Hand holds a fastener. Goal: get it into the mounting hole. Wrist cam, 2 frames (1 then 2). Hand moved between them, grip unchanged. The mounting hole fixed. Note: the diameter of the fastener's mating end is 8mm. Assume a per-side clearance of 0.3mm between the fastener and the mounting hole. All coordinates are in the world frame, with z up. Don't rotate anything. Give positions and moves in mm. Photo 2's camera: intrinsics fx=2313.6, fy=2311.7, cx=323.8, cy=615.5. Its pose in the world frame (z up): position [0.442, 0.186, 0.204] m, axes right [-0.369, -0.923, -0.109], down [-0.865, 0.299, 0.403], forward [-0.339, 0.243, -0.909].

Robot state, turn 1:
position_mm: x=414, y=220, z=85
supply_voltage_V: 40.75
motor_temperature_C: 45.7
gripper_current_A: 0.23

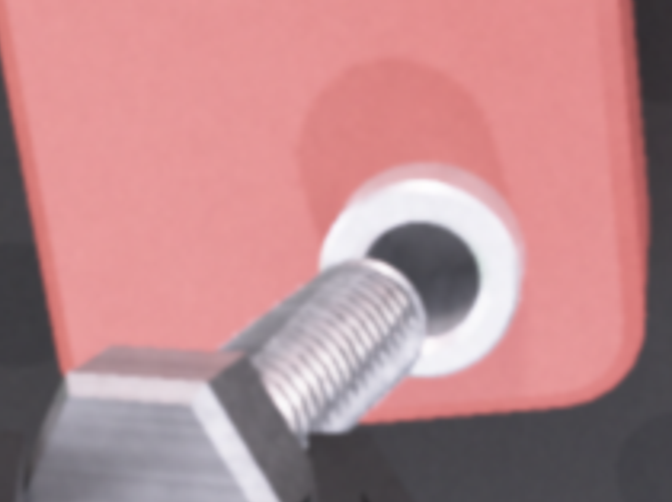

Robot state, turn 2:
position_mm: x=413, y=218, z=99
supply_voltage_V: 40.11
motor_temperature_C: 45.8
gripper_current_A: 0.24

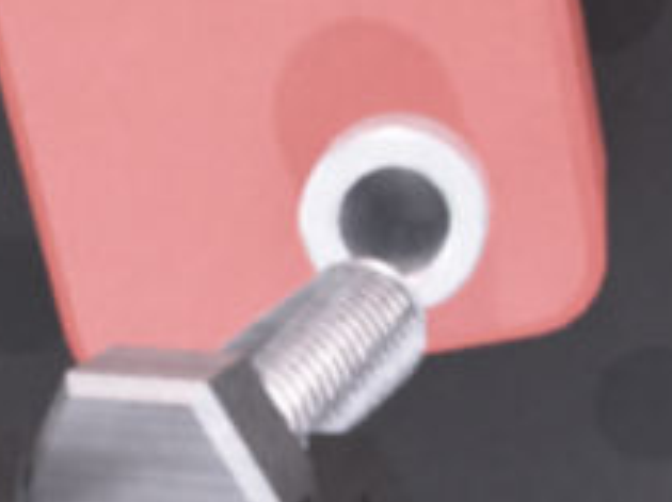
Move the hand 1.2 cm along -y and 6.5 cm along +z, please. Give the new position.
x=413, y=206, z=164
